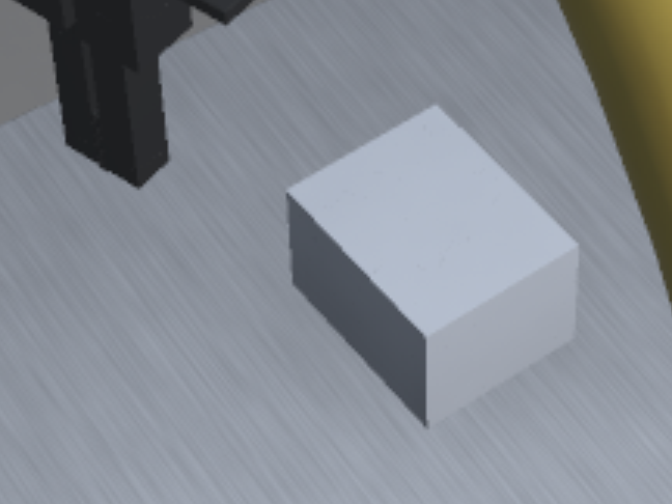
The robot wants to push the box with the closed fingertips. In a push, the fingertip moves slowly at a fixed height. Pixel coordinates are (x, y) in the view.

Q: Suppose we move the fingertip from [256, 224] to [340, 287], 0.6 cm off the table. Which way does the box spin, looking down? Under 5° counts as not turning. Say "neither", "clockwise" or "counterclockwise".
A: counterclockwise
